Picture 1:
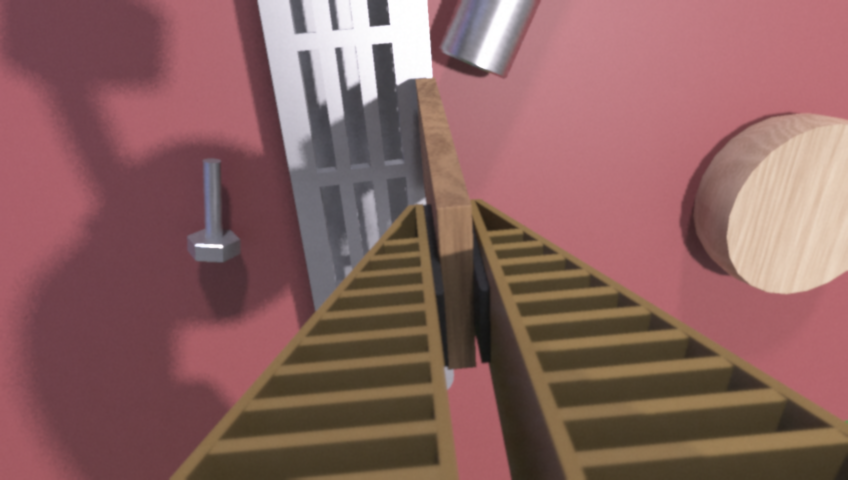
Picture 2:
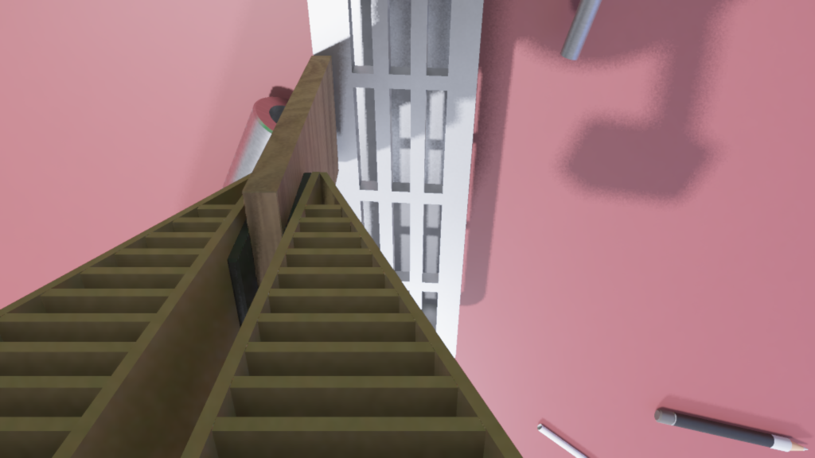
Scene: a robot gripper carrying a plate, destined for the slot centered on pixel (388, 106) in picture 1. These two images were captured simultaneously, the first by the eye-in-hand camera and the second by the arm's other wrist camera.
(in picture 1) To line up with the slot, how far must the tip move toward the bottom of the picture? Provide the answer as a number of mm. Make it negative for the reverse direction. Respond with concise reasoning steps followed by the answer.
Tip at (429, 136), slot at (388, 106)
Gap along the axis ≈ 2.8 mm
Pushed straight in, it lands at (428, 134)
Its miss has a component of 29.3 px toward the bottom of the picture
Scale that way ≈ 3.04 px/mm
Offset = 29.3 / 3.04 = 9.6 mm
Final answer: -9.6
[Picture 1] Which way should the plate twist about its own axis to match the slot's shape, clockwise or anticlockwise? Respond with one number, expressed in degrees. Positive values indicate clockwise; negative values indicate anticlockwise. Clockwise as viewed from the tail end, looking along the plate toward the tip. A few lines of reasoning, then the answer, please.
Across its tip, its midline runs from (420, 137) to (438, 135)
Matched to the slot, that would run from (420, 137) to (438, 135)
So it's rolled about 0°
Final answer: 0
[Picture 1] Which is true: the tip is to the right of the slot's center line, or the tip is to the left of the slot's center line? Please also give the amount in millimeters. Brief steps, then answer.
Tip at (429, 136), slot at (388, 106)
Gap along the axis ≈ 2.8 mm
Pushed straight in, it lands at (428, 134)
Its miss has a component of 39.1 px to the right
Scale that way ≈ 3.01 px/mm
Offset = 39.1 / 3.01 = 13.0 mm
Final answer: Right, 13.0 mm
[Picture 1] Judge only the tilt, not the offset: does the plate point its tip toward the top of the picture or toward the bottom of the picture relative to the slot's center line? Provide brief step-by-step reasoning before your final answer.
Tip at (429, 136)
50 mm back along its center line: (441, 205)
If it were straight, that would be at (457, 179)
The difference has a component of 25.7 px toward the bottom of the picture
At about 3.81 px/mm, that's 25.7 / 3.81 = 6.7 mm
Its tail end leans asin(6.7 / 50) = 8° that way, so its tip points toward the top of the picture
Final answer: Up
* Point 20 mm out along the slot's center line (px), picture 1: (393, 117)
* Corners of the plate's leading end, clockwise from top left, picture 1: (415, 78), (434, 76), (441, 188), (424, 189)
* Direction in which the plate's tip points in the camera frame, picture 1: [-0.06, -0.51, 0.86]
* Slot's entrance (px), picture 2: (366, 142)
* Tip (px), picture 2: (325, 116)
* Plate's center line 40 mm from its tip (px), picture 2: (308, 170)
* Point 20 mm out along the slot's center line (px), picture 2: (357, 175)
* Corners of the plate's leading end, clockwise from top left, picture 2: (311, 55), (331, 55), (339, 170), (320, 170)
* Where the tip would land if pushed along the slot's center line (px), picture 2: (327, 112)
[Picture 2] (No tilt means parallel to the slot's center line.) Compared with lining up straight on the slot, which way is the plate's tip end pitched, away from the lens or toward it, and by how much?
Away from the lens, 9°
